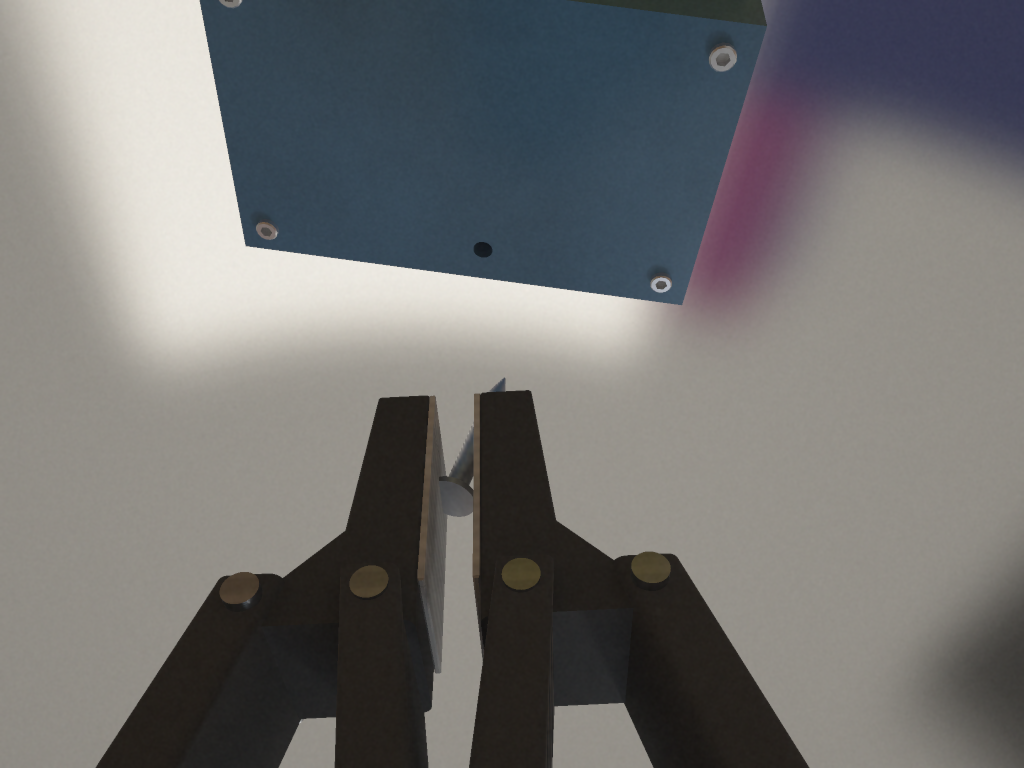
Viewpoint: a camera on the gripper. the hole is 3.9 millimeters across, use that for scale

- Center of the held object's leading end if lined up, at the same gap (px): (459, 356)
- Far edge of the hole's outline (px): (481, 257)
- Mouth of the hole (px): (482, 249)
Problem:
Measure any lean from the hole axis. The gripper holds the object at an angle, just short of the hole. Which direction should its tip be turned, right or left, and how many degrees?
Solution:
Left, 10.1 degrees
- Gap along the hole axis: 30.7 mm
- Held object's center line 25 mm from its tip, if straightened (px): (485, 492)
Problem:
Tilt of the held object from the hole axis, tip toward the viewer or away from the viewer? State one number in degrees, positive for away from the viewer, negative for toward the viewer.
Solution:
+3.7
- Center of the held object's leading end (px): (504, 378)
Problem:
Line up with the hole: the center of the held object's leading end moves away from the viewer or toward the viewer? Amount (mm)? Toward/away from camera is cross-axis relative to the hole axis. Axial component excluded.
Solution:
Toward, 3.2 mm
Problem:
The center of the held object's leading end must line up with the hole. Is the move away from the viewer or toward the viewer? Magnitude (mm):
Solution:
Toward, 3.2 mm
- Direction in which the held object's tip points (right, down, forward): [0.27, -0.63, 0.73]
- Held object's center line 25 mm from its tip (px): (459, 479)
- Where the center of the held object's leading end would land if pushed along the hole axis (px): (522, 270)
